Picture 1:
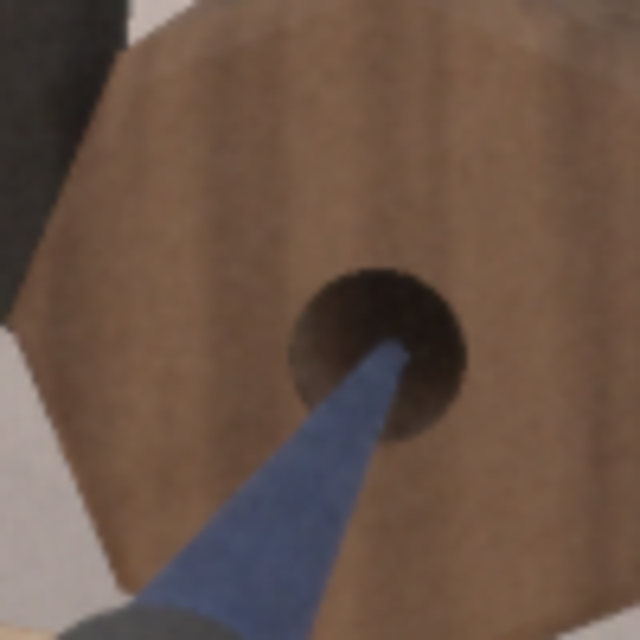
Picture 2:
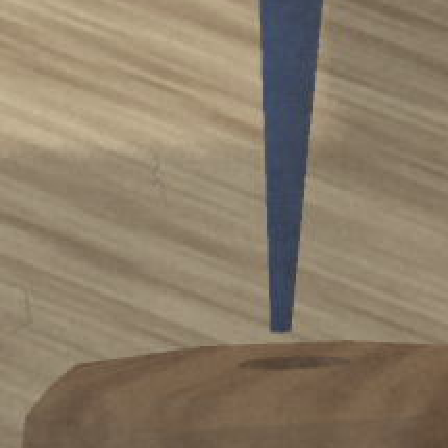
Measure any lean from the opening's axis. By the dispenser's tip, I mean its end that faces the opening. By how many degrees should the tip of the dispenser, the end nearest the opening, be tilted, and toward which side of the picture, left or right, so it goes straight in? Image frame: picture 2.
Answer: 2° to the left
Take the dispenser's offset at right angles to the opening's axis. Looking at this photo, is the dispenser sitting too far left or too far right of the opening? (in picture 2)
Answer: It's sitting too far left.
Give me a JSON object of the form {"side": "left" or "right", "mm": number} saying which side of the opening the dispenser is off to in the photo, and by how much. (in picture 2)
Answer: {"side": "left", "mm": 1}
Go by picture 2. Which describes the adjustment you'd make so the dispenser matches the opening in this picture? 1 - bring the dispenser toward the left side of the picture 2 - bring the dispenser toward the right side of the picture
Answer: 2
